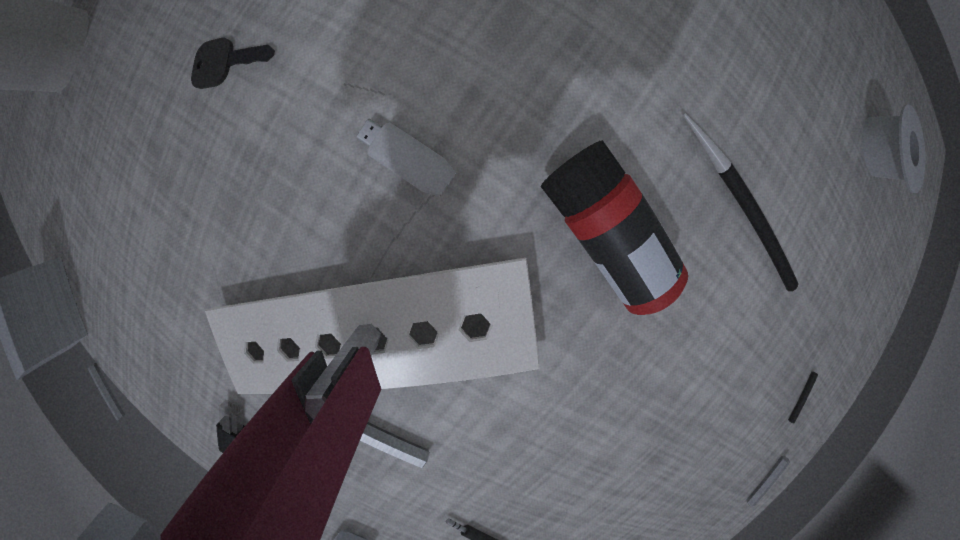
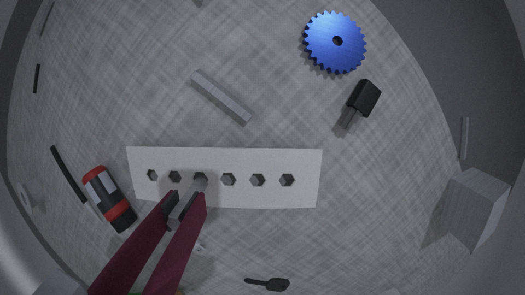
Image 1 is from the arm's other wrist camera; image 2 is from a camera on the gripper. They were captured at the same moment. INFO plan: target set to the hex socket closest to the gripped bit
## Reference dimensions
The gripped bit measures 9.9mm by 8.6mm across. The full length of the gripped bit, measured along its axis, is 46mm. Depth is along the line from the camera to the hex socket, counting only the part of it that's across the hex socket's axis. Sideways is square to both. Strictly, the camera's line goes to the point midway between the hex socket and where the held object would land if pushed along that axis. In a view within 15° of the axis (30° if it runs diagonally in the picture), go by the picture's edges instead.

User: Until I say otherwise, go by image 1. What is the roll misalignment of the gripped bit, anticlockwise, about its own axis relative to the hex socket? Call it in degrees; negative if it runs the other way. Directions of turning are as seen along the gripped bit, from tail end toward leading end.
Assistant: 0
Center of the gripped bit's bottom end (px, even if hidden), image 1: (368, 334)
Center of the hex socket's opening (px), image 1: (373, 341)
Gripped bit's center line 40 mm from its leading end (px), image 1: (327, 397)
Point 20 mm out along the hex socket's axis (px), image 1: (356, 368)
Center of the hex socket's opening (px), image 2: (199, 179)
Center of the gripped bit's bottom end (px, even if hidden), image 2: (201, 183)
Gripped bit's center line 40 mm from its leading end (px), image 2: (179, 217)
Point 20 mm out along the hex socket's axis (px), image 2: (189, 193)
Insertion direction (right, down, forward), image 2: [-0.01, -0.24, 0.97]
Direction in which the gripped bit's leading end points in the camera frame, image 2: [-0.01, -0.24, 0.97]
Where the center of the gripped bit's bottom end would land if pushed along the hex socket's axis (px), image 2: (201, 182)
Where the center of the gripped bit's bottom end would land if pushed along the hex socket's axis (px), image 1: (368, 334)

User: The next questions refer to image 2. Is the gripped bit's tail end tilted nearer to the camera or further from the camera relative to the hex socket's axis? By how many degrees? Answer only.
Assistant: 0°
